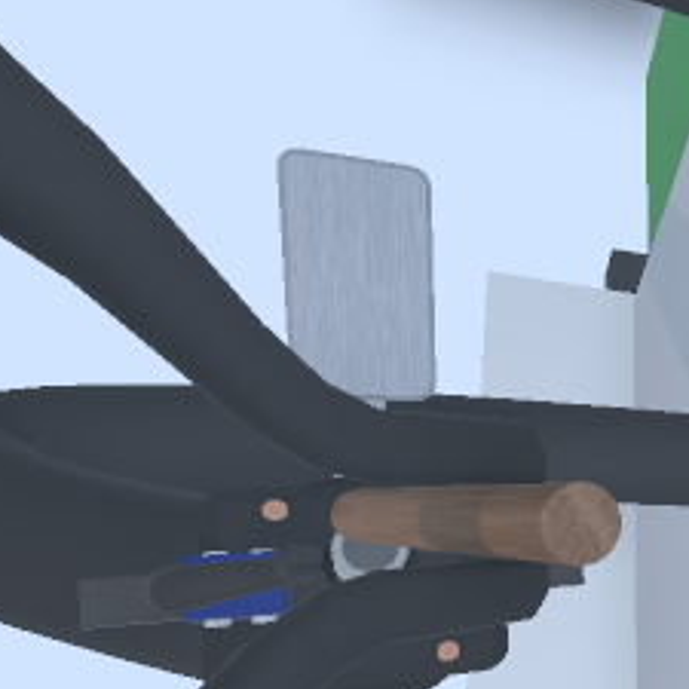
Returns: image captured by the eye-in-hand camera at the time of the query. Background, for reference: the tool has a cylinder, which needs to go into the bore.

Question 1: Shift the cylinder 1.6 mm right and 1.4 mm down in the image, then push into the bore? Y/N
No. Tilt the cylinder's rear end 15° left and 7° up in the image, pivoting on its tip. Then make that move, and push it straight in.
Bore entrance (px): (371, 547)
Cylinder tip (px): (362, 515)
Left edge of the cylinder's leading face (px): (331, 513)
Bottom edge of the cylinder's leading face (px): (358, 542)
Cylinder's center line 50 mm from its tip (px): (503, 521)
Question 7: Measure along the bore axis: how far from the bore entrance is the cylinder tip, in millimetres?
Unclear from nearly end-on: about 15 to 34 mm. A side view would help.
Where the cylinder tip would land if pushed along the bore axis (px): (360, 538)
